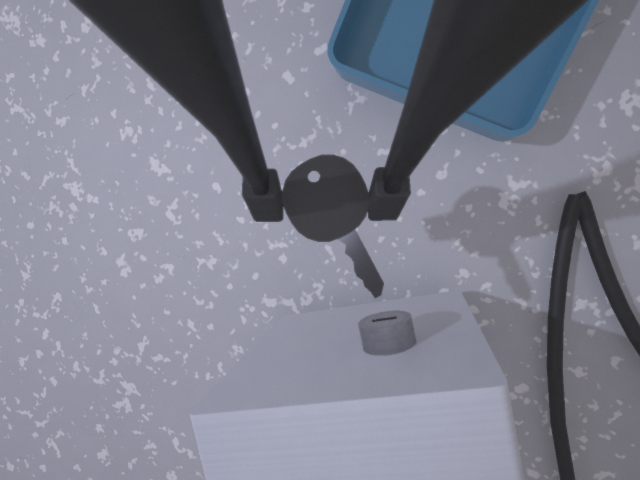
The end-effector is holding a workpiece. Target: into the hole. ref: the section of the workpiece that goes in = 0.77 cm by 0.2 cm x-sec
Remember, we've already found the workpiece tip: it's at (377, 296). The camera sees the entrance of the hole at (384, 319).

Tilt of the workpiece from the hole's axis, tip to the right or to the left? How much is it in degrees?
right, 17°
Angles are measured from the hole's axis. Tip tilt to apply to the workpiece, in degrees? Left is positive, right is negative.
+17°
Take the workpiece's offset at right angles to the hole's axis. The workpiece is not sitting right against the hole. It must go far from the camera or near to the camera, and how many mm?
Far from the camera, by 4 mm.
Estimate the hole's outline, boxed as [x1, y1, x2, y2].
[371, 316, 396, 322]
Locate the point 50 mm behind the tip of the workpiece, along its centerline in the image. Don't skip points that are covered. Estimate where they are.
(306, 162)
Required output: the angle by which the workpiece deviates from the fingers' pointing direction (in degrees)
74°
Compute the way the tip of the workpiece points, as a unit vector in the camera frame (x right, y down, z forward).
[0.47, 0.88, 0.03]
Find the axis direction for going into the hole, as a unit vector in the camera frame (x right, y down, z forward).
[0.20, 0.98, 0.08]
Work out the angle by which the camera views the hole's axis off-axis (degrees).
73°
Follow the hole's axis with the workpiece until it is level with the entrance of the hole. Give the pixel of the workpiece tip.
(383, 323)
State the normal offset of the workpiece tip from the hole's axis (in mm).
4 mm
